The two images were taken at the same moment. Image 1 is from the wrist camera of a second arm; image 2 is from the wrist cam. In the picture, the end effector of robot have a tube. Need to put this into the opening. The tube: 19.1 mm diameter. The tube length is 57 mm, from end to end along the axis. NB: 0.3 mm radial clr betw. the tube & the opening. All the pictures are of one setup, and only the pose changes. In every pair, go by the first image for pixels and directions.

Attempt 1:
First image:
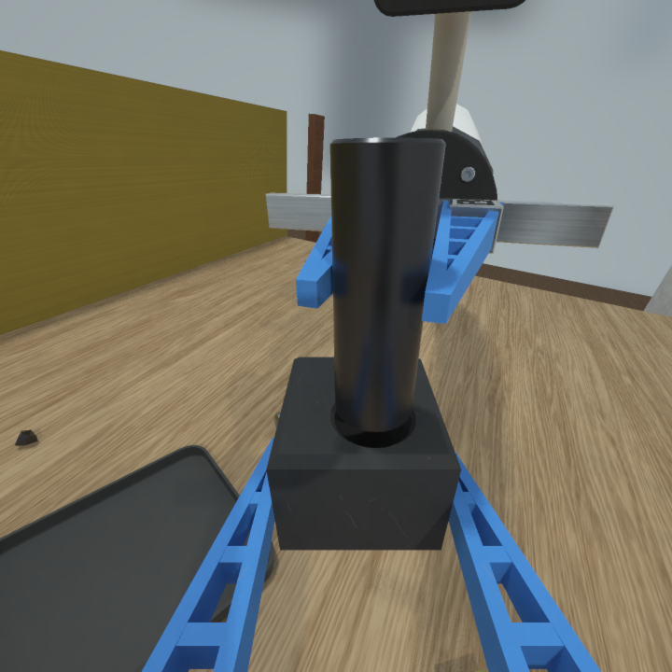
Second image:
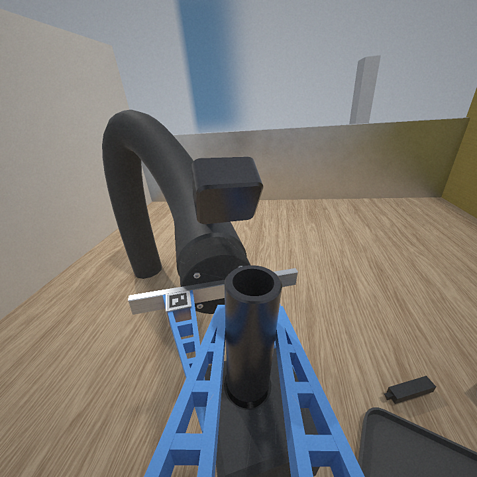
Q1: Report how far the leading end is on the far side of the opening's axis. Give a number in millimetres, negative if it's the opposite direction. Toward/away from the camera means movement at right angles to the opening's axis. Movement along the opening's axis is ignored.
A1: 0
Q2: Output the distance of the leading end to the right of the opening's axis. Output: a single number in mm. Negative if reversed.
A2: 0

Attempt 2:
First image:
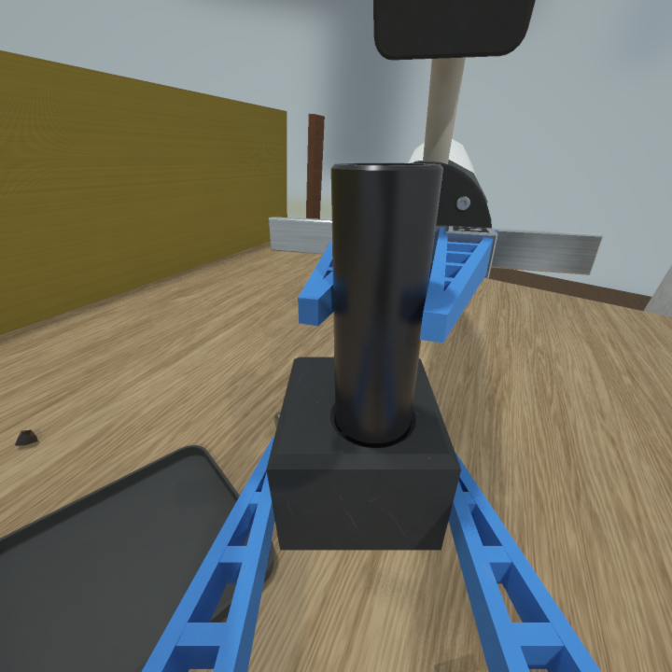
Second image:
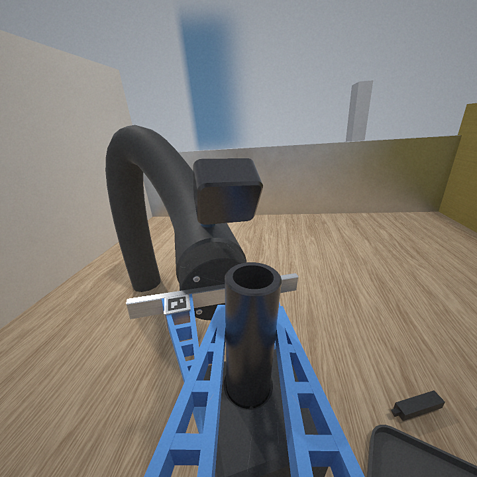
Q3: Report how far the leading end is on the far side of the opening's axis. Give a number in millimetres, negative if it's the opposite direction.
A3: 0
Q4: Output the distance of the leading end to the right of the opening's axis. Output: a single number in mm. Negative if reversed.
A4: 0
